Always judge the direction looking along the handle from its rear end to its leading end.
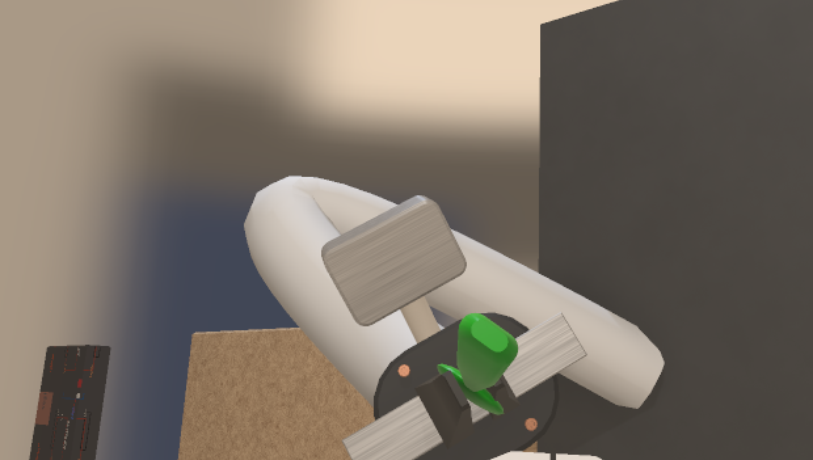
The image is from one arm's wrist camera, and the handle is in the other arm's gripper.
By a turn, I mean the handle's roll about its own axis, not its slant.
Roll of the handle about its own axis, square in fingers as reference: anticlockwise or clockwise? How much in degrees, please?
clockwise, 25°
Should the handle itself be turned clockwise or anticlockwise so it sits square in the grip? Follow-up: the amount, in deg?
anticlockwise, 25°
